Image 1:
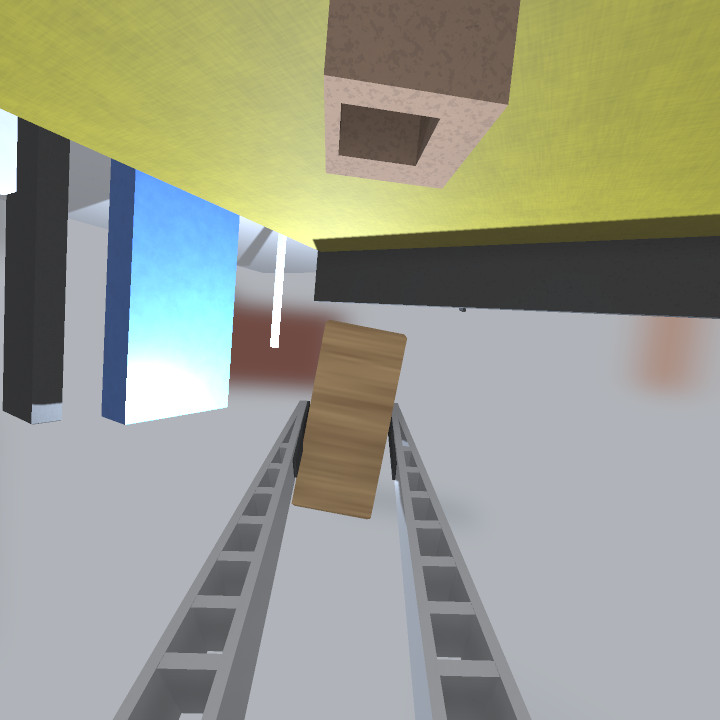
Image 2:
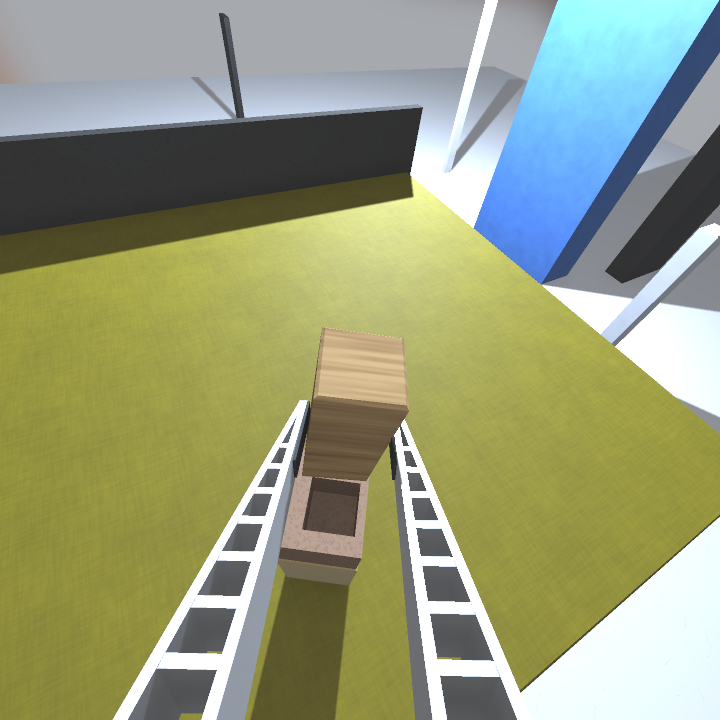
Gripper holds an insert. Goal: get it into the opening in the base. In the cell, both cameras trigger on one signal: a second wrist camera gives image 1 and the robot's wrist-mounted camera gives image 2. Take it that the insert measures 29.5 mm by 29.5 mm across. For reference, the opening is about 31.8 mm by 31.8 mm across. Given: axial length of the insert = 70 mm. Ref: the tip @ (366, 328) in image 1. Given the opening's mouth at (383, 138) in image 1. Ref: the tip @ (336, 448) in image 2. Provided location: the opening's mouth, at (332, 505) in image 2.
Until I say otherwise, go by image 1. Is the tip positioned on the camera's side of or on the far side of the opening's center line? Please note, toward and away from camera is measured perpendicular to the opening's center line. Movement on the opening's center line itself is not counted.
Far side
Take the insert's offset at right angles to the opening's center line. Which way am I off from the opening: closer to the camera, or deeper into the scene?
Deeper into the scene.
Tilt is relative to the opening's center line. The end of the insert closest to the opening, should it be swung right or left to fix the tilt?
It should be swung left.
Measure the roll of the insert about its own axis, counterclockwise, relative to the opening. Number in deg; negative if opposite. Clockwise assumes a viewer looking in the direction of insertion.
+5
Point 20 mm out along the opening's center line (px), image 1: (378, 195)
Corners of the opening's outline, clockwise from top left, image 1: (341, 103), (440, 118), (415, 166), (338, 155)
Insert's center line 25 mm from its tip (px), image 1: (354, 389)
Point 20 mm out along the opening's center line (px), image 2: (333, 495)
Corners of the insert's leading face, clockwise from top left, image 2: (311, 420), (364, 426), (363, 479), (304, 474)
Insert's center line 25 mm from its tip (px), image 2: (343, 425)
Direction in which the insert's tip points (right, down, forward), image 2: [-0.18, 0.60, 0.78]
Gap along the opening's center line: 68.2 mm
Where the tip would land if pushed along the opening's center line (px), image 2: (333, 492)
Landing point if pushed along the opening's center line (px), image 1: (382, 150)
